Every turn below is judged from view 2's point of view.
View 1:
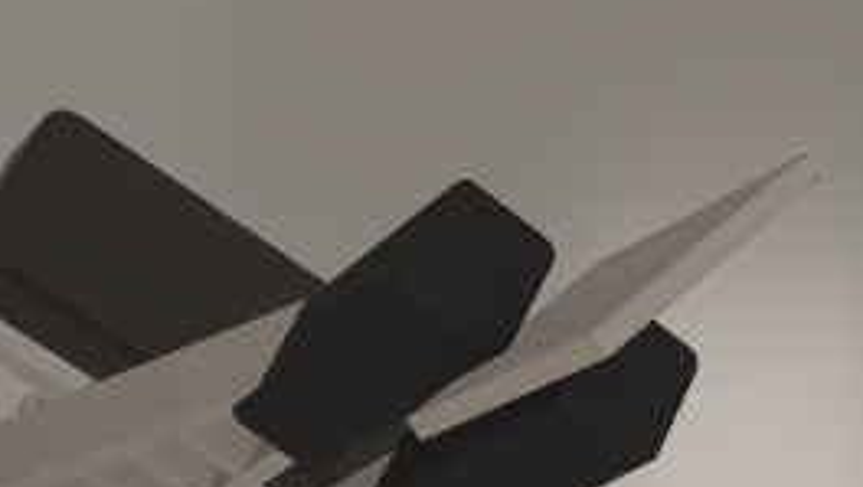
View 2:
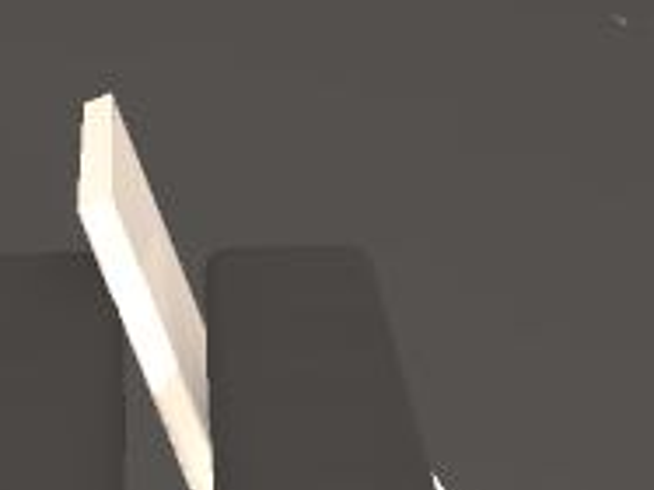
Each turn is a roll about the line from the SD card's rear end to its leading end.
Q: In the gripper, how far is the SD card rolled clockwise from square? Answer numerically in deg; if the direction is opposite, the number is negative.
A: -20
